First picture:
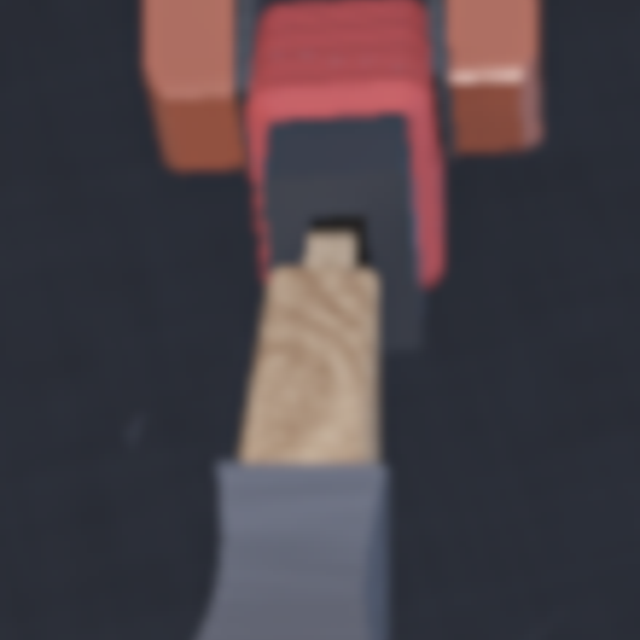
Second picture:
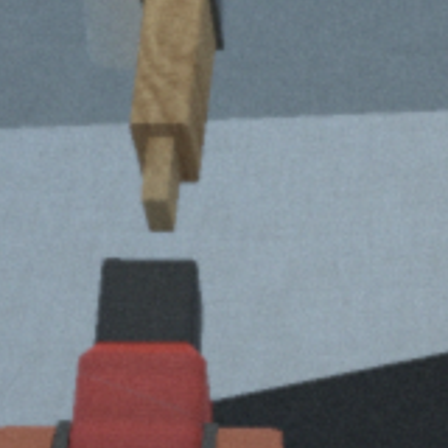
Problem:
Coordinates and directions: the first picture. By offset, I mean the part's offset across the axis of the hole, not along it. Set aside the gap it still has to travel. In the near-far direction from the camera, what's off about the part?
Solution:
It's too near the camera.
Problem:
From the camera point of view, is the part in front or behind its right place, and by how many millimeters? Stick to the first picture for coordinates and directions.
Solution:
In front, 3.2 mm
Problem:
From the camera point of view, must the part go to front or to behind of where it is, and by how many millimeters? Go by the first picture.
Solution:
To behind, 3.2 mm
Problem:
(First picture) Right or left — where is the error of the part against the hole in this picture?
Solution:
Left
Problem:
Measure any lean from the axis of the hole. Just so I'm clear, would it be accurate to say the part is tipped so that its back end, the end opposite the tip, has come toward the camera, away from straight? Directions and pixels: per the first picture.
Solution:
No
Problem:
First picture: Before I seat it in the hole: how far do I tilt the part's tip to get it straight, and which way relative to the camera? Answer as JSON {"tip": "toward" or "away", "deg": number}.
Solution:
{"tip": "away", "deg": 4}
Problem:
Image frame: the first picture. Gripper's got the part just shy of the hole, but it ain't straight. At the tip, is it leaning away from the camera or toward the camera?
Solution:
Toward
